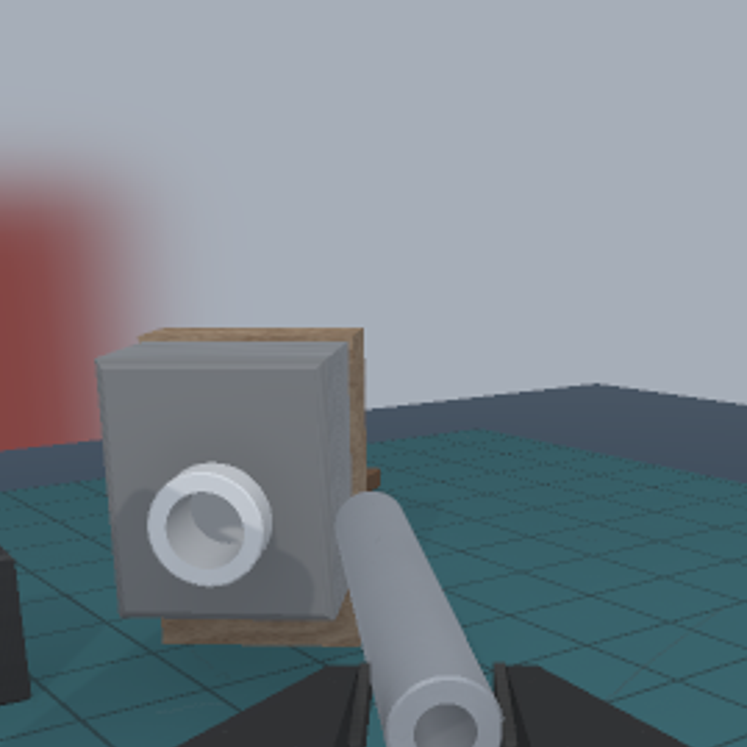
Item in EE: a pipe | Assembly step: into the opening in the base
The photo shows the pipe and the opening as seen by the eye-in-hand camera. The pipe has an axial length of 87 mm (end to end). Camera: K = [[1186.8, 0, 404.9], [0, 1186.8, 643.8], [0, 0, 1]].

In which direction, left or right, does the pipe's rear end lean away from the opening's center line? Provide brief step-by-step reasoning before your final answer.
Leading end at [370, 526]
50 mm back along its center line: [403, 617]
If it were straight, that would be at [331, 620]
The difference has a component of 71.6 px right
At about 7.73 px/mm, that's 71.6 / 7.73 = 9.3 mm
Its rear end leans asin(9.3 / 50) = 11° that way, so its leading end points left
Final answer: right
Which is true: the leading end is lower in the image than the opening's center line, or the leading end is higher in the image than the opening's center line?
higher
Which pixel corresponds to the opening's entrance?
[204, 530]
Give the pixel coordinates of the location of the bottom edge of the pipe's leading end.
[371, 560]
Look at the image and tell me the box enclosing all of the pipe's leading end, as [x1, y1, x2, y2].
[335, 491, 405, 560]
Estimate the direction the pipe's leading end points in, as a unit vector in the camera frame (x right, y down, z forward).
[-0.11, -0.33, 0.94]
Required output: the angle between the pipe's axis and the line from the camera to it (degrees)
14°
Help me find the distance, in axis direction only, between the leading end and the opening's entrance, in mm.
4.0 mm
